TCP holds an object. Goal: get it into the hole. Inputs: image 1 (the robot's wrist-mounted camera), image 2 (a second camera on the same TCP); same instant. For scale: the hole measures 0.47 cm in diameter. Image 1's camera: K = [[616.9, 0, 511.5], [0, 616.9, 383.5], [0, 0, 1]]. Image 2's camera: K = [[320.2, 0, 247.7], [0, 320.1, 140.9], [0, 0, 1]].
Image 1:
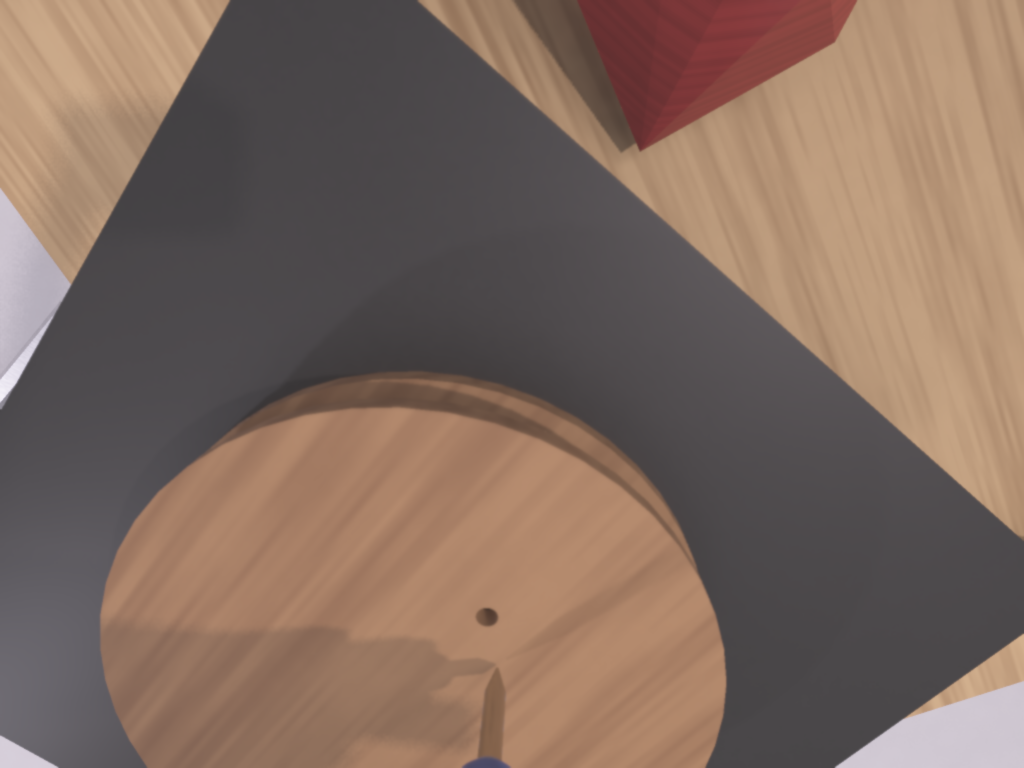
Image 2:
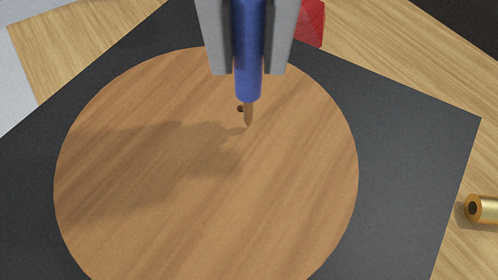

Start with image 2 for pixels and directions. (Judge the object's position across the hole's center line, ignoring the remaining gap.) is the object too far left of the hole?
no
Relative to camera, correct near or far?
Far
